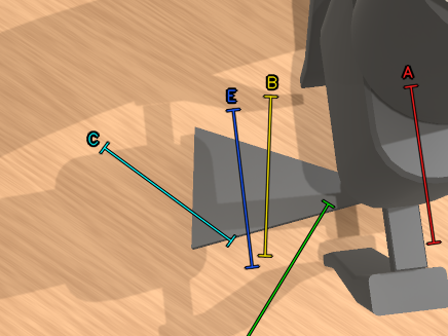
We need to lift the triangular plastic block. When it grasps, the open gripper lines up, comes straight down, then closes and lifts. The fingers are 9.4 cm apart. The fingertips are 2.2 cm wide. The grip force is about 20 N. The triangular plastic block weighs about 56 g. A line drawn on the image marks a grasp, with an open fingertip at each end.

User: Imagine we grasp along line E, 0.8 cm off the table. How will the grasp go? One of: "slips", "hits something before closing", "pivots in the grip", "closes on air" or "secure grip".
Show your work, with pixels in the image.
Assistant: Open fingertips: (233, 110) and (252, 267)
Way in: clear.
The fingers overlap it by 0.7 cm from their tips.
Width at the pads: 5.9 cm
Once gripped, the pads press on it about 15° from head-on.
Weight: about 56 g
Center of mass: (260, 190), 1.1 cm horizontally from the middle of where it's gripped
The pads can hold that.
Answer: secure grip
